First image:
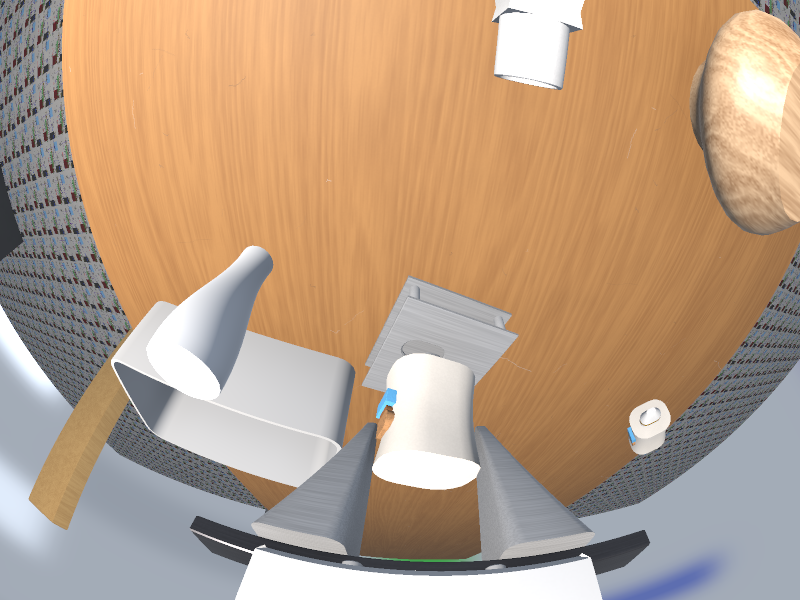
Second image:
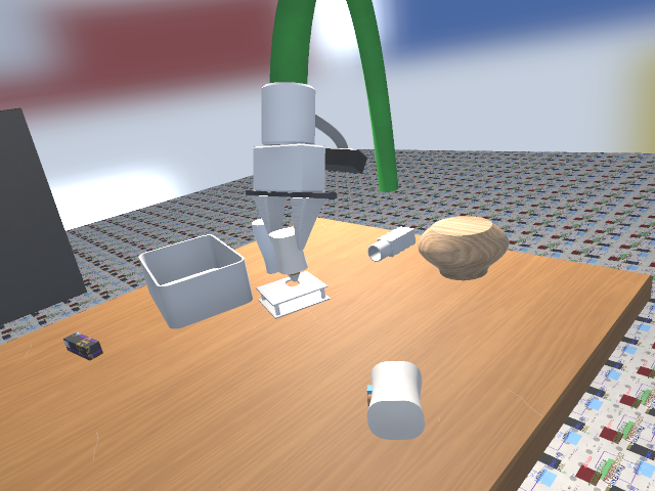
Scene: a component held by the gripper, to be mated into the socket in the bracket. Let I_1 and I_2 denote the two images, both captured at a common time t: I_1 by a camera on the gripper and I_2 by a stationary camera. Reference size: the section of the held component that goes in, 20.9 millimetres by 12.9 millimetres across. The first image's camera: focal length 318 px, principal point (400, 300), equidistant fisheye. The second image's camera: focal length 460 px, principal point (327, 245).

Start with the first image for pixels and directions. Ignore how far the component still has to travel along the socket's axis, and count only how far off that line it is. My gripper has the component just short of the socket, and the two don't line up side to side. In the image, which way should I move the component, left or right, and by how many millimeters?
Left, 4 mm

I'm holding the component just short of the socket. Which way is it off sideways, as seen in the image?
Right.

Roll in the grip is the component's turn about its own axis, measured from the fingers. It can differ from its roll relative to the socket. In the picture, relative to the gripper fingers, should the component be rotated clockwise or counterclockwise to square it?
It should be rotated counterclockwise.

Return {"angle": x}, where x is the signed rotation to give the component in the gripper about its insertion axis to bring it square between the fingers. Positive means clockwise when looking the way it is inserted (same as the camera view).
{"angle": -20}

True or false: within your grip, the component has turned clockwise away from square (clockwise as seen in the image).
True

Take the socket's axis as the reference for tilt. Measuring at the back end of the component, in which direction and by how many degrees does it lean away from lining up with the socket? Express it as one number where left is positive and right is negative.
+3°
